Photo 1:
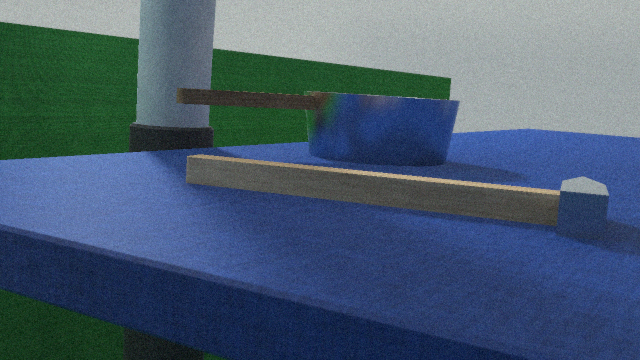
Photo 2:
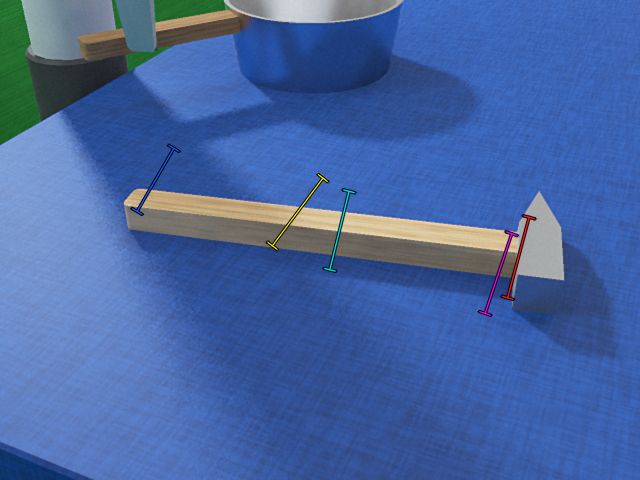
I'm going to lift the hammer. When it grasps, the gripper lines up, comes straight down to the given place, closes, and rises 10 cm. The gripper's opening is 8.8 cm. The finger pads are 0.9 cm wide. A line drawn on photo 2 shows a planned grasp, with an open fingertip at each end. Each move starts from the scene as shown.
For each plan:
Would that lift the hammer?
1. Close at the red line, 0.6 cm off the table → No.
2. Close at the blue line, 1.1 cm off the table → No.
